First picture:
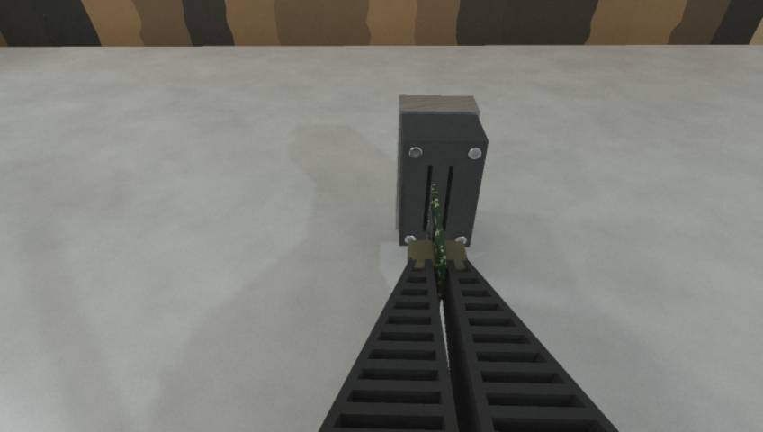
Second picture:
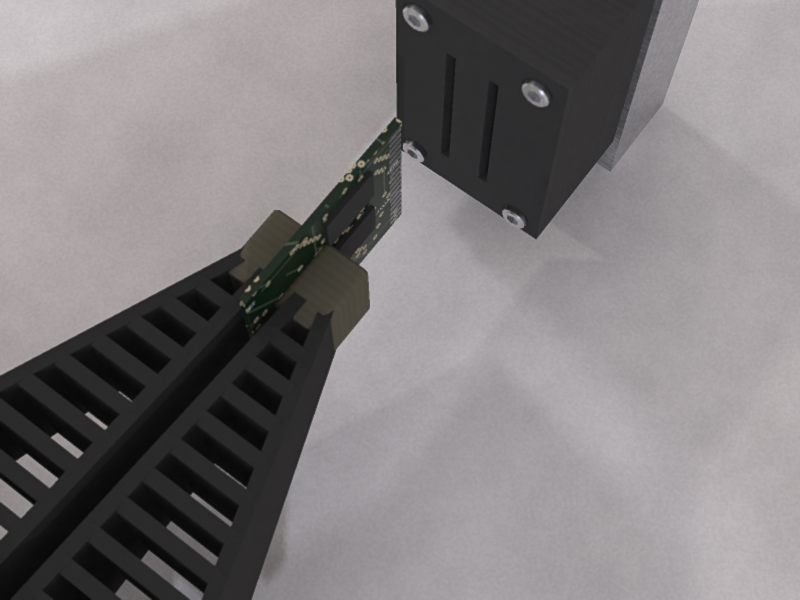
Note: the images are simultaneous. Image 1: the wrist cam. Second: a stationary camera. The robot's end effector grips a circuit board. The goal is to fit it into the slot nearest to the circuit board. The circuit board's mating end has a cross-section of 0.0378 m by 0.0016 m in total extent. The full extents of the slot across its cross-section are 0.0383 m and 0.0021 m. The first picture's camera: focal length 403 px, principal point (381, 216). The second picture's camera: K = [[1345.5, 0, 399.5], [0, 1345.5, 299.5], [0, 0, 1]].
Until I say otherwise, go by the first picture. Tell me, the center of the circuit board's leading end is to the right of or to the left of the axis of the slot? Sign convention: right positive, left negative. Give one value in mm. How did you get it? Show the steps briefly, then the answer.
Leading end at (430, 220), slot at (427, 200)
Gap along the axis ≈ 16.2 mm
Pushed straight in, it lands at (427, 200)
Its miss has a component of 0.2 px right
Scale that way ≈ 2.09 px/mm
Offset = 0.2 / 2.09 = 0.1 mm
Final answer: 0.1
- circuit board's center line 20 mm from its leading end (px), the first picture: (433, 249)
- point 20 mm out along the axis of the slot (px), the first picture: (430, 225)
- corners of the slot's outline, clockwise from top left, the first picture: (428, 165), (432, 165), (426, 231), (422, 231)
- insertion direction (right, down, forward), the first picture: [0.02, -0.59, 0.80]
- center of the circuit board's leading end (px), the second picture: (399, 168)
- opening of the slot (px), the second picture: (447, 109)
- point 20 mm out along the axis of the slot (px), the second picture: (386, 181)
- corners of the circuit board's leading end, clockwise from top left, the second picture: (395, 116), (402, 121), (402, 213), (396, 208)
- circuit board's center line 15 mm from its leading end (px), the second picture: (351, 224)
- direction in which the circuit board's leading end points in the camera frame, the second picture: [0.60, -0.74, 0.30]
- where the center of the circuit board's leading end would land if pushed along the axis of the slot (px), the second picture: (448, 109)

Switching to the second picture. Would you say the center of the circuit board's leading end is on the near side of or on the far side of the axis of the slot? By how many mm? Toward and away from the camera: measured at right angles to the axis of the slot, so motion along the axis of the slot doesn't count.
0.0 mm

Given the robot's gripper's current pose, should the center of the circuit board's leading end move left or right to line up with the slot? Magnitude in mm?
0.1 mm left
